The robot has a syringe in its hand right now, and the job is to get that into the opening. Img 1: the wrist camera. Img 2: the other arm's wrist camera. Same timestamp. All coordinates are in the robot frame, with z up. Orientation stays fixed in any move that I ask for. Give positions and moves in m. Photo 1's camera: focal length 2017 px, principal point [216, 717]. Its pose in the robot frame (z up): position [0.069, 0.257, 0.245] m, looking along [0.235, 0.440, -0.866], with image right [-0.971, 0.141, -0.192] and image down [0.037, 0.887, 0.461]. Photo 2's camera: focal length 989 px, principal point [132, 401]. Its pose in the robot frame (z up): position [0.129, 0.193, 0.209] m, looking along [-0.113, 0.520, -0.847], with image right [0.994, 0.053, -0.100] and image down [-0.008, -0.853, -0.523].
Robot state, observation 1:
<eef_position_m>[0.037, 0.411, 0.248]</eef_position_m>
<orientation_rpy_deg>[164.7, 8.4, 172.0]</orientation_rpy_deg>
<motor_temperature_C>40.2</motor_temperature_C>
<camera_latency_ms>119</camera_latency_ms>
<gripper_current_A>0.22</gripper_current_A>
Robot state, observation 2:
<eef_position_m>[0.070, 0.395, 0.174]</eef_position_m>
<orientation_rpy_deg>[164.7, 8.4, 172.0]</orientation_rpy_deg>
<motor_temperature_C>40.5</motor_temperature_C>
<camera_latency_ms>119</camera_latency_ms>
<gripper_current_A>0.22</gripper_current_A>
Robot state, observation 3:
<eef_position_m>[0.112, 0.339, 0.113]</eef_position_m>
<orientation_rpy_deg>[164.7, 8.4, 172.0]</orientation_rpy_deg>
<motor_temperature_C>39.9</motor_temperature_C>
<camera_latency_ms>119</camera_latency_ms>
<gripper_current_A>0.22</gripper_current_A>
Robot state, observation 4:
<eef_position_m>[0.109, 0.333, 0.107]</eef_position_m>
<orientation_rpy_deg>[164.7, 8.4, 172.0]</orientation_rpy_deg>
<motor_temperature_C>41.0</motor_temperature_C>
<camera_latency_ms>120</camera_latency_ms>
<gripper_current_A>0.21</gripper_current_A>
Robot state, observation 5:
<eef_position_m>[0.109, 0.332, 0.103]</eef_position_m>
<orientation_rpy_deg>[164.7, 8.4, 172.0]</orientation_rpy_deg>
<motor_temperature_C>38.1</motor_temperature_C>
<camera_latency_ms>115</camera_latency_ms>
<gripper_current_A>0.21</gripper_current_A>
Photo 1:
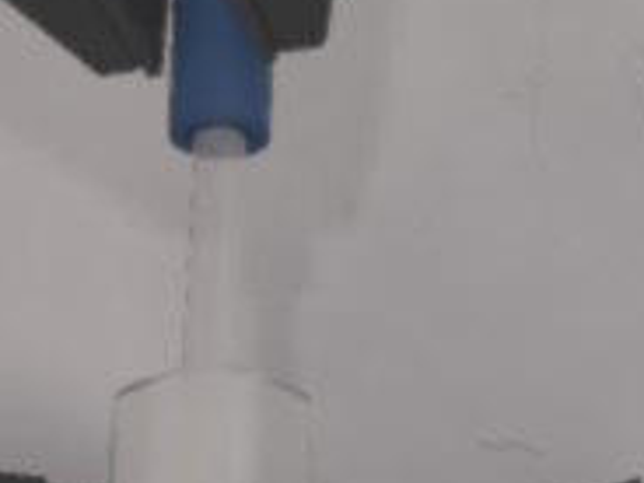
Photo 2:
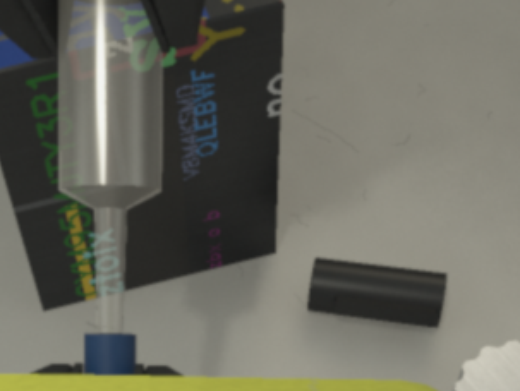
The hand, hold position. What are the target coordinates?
[0.109, 0.332, 0.103]
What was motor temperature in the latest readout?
38.1 C
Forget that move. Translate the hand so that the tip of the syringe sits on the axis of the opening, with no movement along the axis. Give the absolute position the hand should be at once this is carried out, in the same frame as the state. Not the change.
[0.109, 0.332, 0.103]
